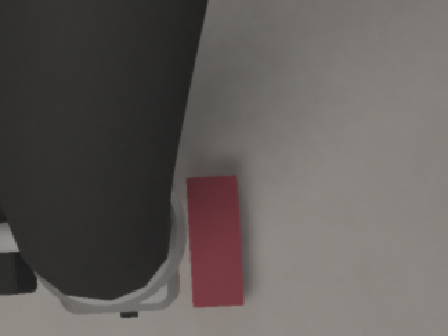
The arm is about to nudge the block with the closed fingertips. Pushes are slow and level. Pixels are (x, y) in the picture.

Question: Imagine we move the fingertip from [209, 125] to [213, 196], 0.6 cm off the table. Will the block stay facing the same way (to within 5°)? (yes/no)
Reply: yes
